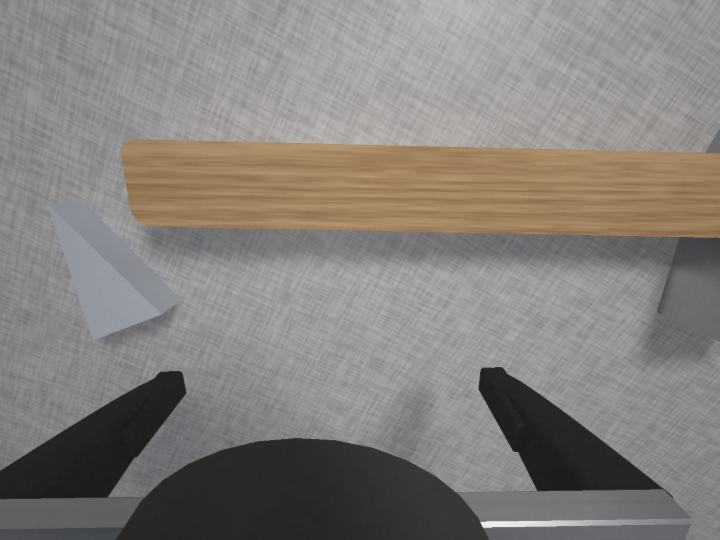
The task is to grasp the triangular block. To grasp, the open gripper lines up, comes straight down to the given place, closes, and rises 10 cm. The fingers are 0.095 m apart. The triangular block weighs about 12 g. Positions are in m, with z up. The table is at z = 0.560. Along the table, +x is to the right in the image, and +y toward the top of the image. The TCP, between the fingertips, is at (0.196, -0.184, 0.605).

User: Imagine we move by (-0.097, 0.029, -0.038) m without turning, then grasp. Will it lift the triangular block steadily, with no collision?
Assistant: Yes.
